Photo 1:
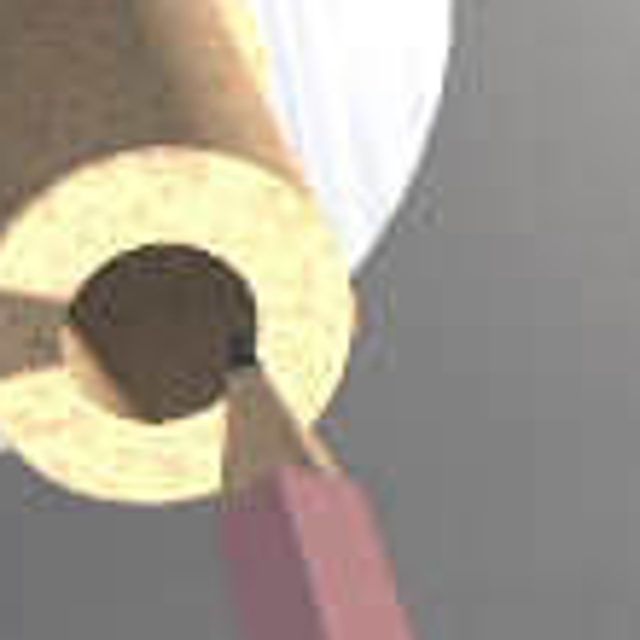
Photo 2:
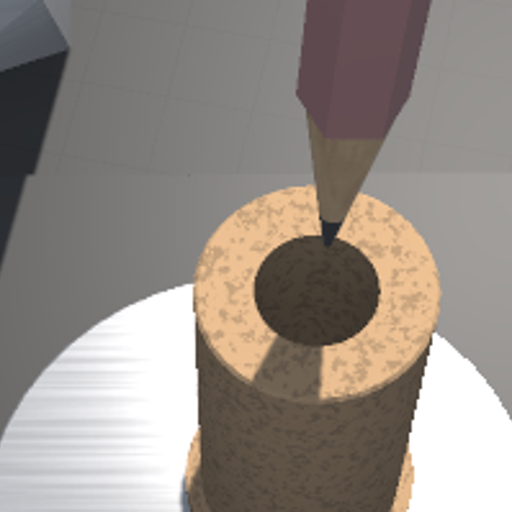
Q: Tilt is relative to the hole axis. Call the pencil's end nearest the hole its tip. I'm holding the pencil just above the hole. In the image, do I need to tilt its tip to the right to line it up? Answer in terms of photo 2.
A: Yes
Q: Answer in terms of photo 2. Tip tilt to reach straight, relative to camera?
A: 2° toward the camera.
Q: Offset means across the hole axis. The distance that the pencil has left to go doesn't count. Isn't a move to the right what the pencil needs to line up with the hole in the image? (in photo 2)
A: No
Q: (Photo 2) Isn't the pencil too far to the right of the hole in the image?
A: Yes
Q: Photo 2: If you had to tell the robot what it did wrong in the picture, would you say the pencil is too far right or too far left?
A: I'd say it's too far right.
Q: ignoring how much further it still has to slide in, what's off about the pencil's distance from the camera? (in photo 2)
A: it's too far
